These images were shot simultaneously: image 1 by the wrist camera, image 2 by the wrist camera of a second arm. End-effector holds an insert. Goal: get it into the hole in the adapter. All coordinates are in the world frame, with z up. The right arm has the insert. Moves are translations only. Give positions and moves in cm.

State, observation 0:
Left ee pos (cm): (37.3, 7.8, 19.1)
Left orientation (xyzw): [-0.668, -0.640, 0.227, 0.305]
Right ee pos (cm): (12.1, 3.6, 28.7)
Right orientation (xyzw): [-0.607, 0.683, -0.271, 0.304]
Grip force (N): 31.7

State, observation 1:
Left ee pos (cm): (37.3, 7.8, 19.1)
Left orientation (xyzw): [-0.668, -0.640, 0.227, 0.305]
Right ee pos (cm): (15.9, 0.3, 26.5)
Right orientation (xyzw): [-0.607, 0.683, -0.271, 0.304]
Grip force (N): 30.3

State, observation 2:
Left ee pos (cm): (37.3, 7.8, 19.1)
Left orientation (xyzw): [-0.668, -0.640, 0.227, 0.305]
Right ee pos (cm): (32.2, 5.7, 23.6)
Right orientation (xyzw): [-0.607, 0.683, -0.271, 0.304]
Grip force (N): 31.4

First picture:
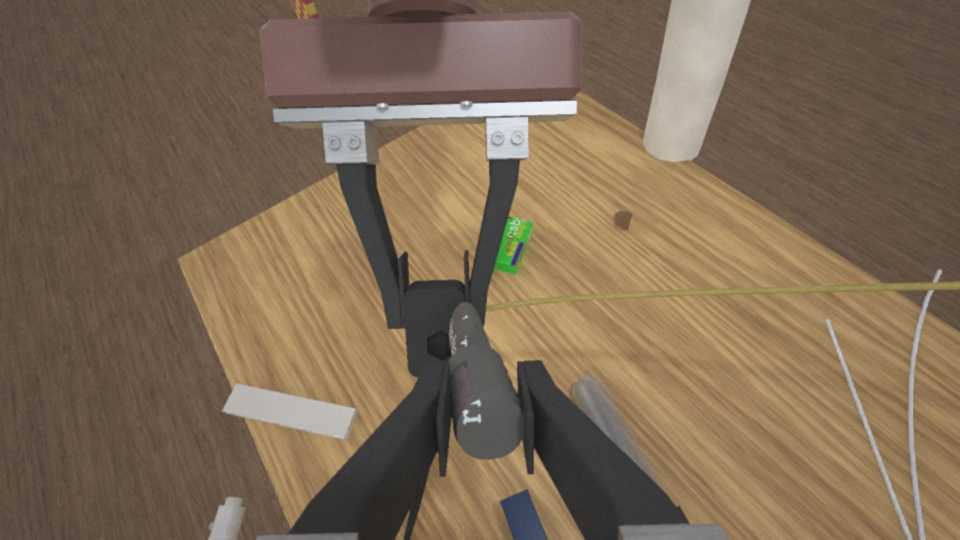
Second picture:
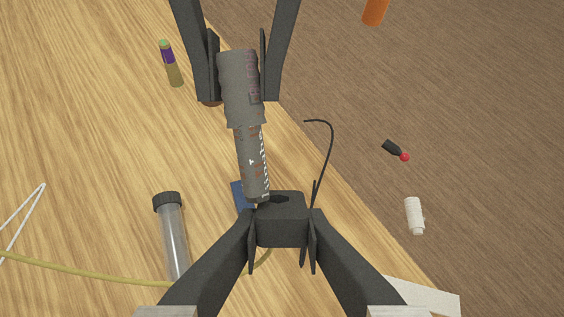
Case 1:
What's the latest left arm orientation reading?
[-0.668, -0.640, 0.227, 0.305]

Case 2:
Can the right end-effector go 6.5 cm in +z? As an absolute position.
(32.2, 5.7, 30.1)
